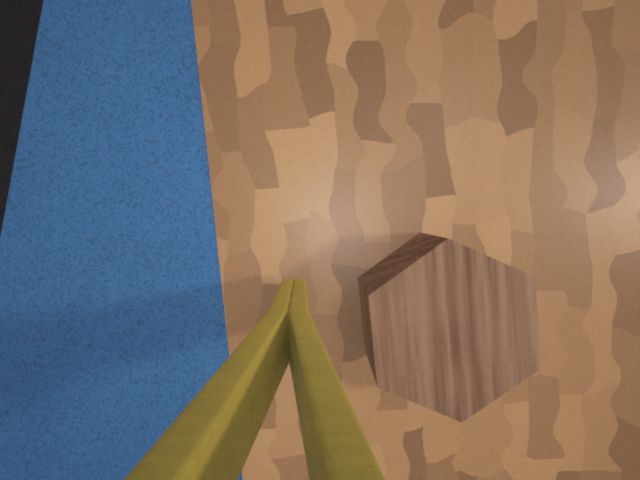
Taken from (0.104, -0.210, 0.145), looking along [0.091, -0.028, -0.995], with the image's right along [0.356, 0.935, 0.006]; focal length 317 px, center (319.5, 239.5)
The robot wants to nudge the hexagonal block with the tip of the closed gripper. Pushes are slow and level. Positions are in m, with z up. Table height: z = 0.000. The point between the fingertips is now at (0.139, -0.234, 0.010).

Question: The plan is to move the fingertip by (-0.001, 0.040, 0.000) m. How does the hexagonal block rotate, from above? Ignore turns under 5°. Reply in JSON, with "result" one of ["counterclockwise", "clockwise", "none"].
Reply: {"result": "clockwise"}

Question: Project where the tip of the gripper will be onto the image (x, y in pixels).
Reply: (379, 269)

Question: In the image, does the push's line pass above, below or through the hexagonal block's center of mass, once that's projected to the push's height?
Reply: Above it
